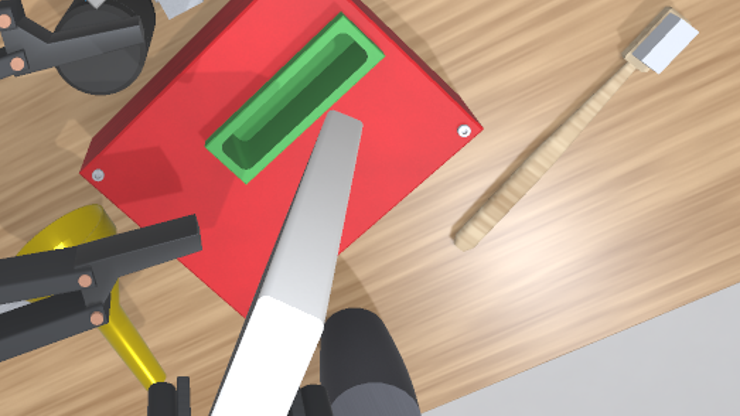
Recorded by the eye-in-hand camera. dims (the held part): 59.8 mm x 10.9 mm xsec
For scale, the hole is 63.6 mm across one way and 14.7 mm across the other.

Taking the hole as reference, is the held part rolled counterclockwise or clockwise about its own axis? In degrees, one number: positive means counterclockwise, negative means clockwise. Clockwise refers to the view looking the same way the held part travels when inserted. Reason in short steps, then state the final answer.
Across its tip, its midline runs from (293, 197) to (327, 211)
Matched to the hole, that would run from (297, 191) to (323, 217)
So it's rolled about 25° counterclockwise
Final answer: +25
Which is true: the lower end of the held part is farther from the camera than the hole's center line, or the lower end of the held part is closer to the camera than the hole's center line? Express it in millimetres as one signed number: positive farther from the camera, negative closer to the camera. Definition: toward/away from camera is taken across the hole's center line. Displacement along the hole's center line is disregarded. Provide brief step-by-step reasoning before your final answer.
Tip at (310, 204), hole at (293, 103)
Gap along the axis ≈ 61.3 mm
Pushed straight in, it lands at (295, 128)
Its miss has a component of 25.4 px farther from the camera
Scale that way ≈ 2.57 px/mm
Offset = 25.4 / 2.57 = 9.9 mm
Final answer: +9.9
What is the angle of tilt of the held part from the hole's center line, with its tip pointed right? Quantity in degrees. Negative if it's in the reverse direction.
+9
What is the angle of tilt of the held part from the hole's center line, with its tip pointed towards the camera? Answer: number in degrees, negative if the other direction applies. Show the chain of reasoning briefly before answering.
Tip at (310, 204)
50 mm back along its center line: (289, 270)
If it were straight, that would be at (329, 296)
The difference has a component of 29.0 px closer to the camera
At about 3.6 px/mm, that's 29.0 / 3.6 = 8.1 mm
Its rear end leans asin(8.1 / 50) = 9° that way, so its tip points farther from the camera
Final answer: -9
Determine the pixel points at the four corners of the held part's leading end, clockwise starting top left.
(329, 107), (364, 122), (292, 296), (259, 281)
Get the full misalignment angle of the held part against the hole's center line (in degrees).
13 degrees
